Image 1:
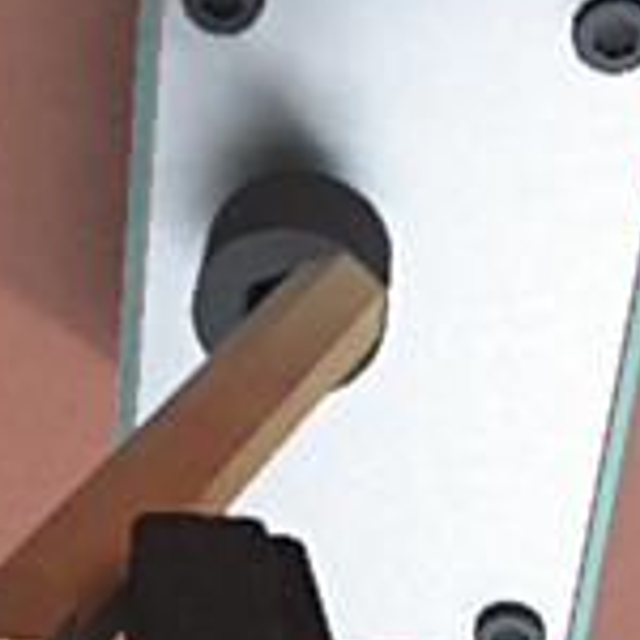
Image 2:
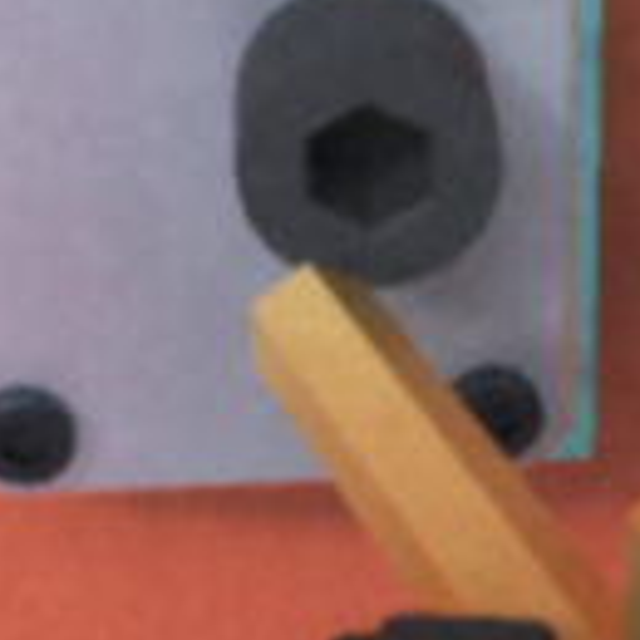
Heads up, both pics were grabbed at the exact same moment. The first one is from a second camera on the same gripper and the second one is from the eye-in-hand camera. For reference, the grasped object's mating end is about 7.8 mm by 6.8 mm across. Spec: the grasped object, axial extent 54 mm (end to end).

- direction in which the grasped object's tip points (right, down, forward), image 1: [0.49, -0.39, 0.78]
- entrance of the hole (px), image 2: (370, 171)
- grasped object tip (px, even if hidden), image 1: (342, 297)
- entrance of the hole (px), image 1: (288, 316)
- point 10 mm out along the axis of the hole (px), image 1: (276, 383)
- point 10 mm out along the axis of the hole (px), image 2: (378, 251)

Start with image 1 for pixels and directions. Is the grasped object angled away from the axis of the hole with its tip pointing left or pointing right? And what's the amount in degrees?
18° right

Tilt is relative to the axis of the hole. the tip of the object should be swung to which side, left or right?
left
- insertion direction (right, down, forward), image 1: [0.19, -0.47, 0.86]
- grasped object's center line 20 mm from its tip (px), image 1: (228, 419)
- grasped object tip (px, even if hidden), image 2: (306, 320)

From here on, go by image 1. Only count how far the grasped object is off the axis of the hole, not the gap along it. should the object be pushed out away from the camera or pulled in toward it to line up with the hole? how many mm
pushed out away from the camera, 6 mm

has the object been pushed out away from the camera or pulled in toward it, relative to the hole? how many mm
pulled in toward the camera, 6 mm

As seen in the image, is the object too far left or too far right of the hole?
Too far right

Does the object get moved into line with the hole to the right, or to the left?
left
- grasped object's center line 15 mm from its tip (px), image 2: (405, 453)
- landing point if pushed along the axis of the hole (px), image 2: (303, 265)
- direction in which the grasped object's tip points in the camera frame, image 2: [-0.45, -0.45, 0.77]
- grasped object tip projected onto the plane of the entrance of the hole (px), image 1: (347, 255)
